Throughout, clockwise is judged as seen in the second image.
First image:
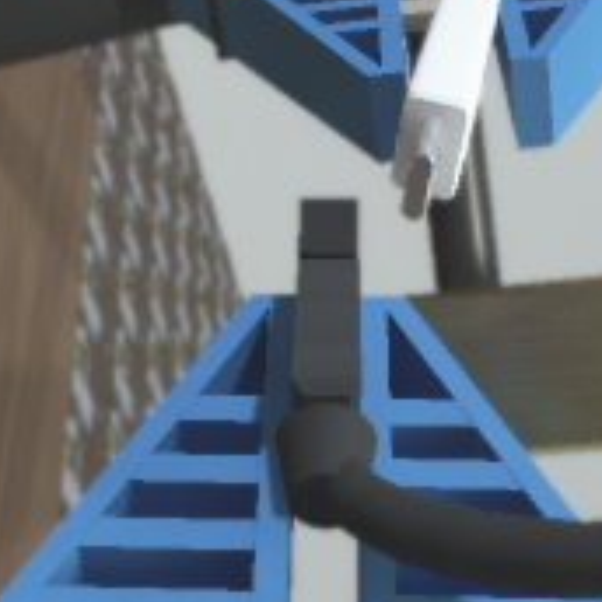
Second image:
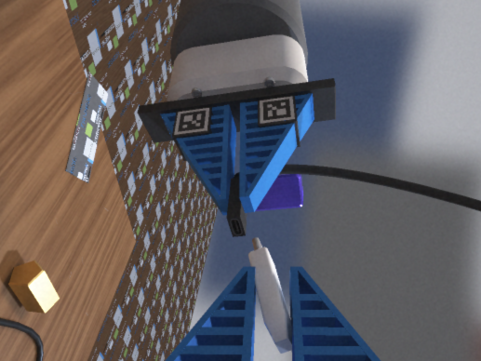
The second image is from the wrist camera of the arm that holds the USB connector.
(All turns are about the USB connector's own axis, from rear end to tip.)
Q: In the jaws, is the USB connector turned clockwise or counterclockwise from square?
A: Counterclockwise
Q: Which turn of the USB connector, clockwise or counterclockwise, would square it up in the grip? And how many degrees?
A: 15 degrees clockwise
